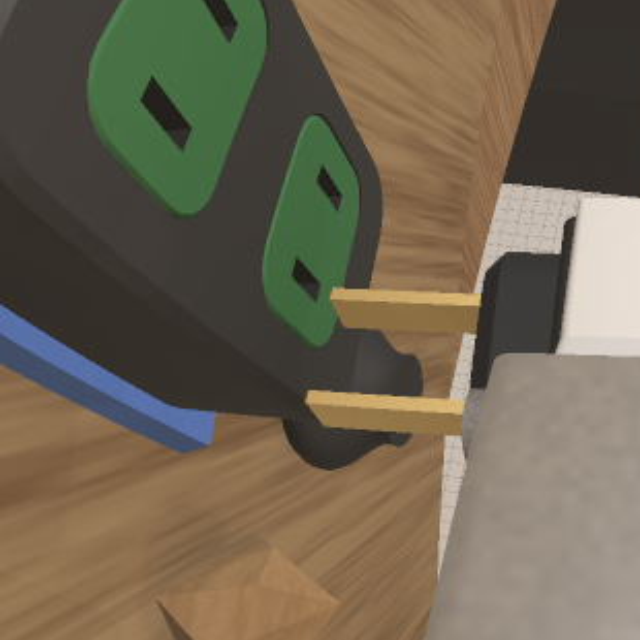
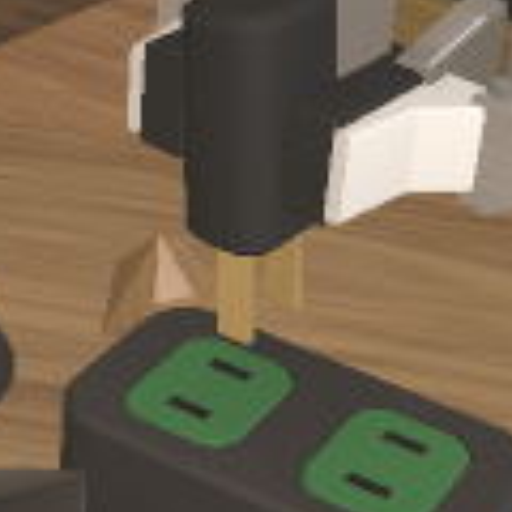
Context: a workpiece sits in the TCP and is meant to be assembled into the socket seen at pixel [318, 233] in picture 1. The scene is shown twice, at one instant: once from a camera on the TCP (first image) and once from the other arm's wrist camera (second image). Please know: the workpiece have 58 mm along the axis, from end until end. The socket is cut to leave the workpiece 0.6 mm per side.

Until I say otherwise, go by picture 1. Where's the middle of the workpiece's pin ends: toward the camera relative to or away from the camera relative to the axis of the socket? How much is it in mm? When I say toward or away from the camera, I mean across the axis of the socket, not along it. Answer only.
Toward, 6 mm
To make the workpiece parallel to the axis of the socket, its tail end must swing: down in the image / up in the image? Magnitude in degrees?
Up, 1 degree
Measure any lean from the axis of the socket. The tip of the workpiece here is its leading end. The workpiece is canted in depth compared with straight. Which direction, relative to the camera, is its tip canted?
Toward the camera
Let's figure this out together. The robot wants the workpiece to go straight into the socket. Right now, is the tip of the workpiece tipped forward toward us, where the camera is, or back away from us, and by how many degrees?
Forward toward us, 5 degrees.
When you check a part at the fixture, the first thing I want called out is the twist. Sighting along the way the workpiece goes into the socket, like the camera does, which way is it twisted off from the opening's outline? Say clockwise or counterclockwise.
clockwise
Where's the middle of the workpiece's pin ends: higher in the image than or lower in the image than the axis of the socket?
Lower
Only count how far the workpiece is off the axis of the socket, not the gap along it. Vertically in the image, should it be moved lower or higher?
Higher
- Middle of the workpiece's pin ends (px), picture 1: (324, 356)
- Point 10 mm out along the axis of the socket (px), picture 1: (392, 233)
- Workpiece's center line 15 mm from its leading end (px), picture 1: (452, 364)
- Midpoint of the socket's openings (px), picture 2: (209, 388)
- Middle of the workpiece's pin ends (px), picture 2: (259, 321)
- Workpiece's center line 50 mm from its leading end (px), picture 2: (259, 40)
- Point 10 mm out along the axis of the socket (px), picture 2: (215, 336)
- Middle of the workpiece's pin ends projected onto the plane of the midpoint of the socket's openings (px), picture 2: (256, 342)
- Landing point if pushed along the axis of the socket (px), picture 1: (292, 354)
